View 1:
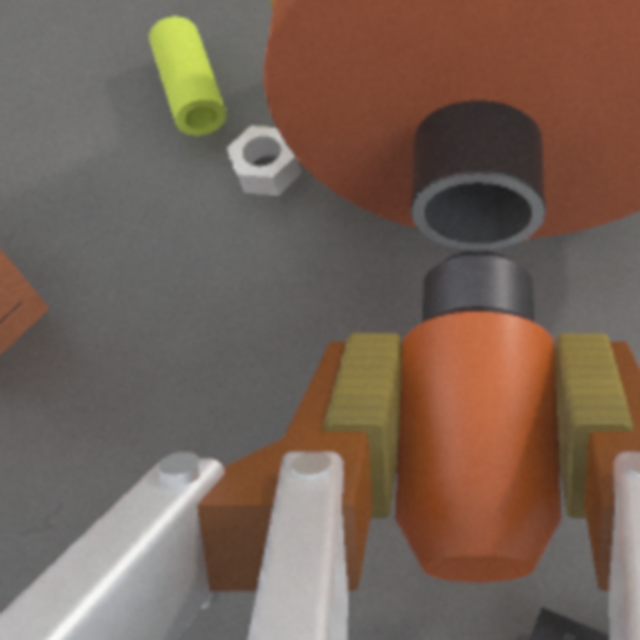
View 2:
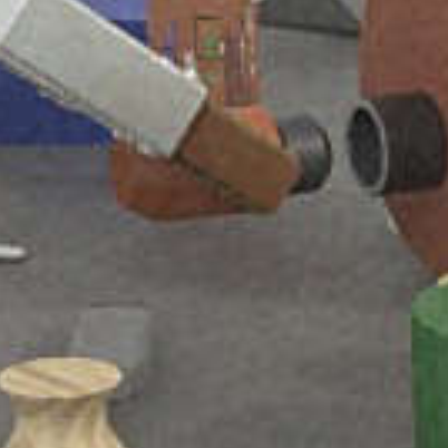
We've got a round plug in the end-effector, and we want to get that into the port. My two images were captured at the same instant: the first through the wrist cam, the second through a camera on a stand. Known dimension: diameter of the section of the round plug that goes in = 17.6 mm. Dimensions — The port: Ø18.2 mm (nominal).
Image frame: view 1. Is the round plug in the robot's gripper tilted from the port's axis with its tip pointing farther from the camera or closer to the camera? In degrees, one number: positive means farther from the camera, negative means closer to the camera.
0
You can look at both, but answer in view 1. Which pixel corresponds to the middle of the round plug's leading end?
[478, 270]
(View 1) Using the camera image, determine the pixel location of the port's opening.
[478, 214]
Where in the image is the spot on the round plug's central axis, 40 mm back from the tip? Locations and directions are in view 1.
[478, 515]
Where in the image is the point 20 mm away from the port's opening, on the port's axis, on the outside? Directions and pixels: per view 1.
[478, 320]
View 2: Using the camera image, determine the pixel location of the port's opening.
[365, 147]
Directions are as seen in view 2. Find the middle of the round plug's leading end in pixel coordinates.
[320, 152]
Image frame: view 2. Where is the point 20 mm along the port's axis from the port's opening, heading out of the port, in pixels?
[283, 156]
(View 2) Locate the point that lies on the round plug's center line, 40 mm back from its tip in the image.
[153, 169]
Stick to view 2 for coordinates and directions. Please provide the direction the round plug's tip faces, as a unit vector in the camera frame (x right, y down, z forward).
[0.97, -0.07, 0.23]
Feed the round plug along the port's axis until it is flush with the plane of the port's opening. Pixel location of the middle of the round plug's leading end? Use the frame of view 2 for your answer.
[365, 147]
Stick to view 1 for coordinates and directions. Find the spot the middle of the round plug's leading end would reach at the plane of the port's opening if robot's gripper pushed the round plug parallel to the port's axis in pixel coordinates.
[478, 214]
